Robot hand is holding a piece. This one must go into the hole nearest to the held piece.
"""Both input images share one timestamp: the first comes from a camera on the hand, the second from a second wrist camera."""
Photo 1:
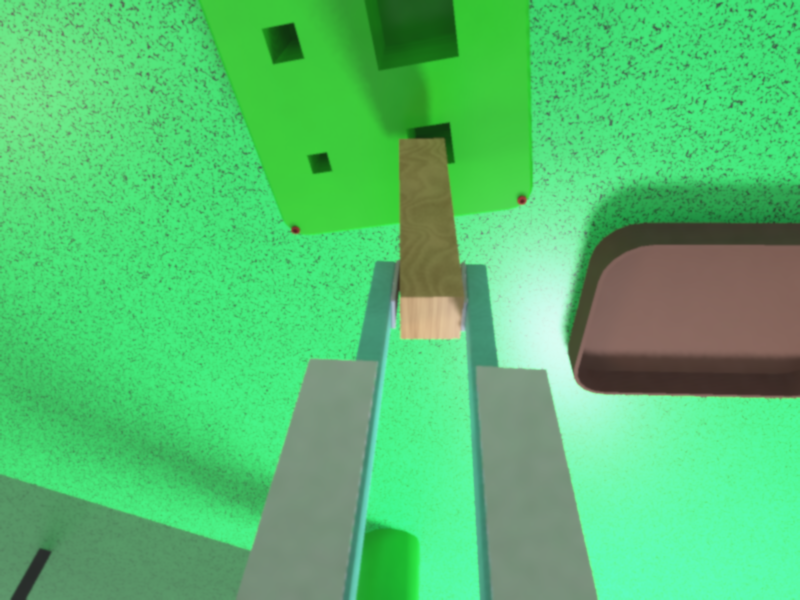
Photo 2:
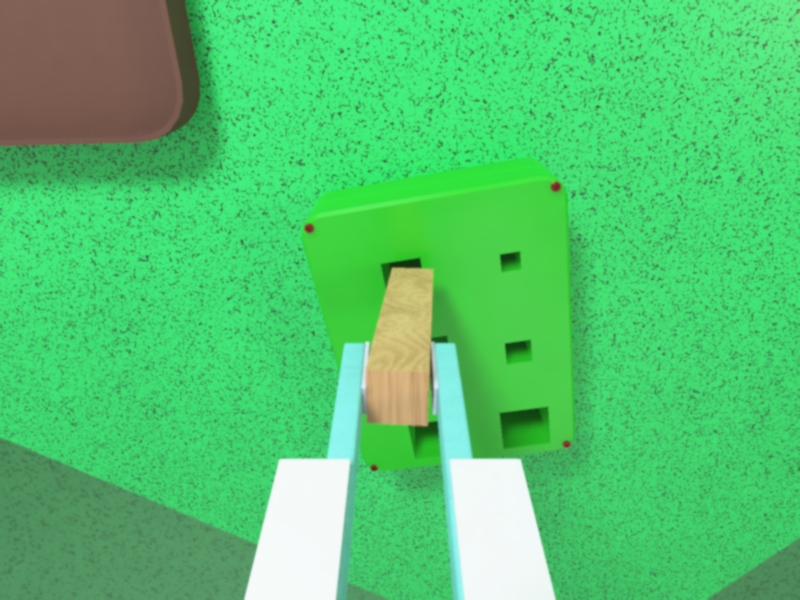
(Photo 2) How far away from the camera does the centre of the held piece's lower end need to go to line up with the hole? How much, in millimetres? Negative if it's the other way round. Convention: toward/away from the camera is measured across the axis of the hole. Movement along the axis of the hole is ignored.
0.7
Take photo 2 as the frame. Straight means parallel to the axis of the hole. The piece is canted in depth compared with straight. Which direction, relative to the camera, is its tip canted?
Away from the camera
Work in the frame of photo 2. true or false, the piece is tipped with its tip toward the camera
false
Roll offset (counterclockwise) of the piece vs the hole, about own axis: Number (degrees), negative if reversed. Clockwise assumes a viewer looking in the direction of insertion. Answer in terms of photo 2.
-10.2
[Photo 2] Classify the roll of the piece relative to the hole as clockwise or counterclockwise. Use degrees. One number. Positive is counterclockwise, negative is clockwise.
-10.2
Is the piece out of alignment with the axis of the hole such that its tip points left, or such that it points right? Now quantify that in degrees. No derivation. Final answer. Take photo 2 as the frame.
3.3 degrees right
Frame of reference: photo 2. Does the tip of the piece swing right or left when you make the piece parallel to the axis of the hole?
left
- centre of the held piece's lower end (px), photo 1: (421,159)
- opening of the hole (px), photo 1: (430,146)
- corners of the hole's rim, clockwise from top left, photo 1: (405,129), (449,122), (455,163), (413,169)
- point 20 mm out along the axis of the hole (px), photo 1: (430,167)
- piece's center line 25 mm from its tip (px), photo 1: (423,192)
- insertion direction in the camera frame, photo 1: [0.05, -0.65, 0.76]
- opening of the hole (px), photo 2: (403,278)
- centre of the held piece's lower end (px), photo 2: (412,287)
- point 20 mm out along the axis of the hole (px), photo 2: (403,297)
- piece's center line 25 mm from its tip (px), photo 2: (409,309)
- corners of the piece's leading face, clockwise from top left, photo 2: (392,267), (433,269), (432,306), (392,305)
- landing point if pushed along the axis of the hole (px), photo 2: (412,277)
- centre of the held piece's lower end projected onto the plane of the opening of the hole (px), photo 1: (421,147)
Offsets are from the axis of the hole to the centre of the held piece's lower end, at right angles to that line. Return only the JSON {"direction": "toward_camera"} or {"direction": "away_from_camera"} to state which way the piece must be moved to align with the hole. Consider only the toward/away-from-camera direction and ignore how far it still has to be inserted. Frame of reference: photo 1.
{"direction": "toward_camera"}
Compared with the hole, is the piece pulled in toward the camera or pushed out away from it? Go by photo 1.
Pushed out
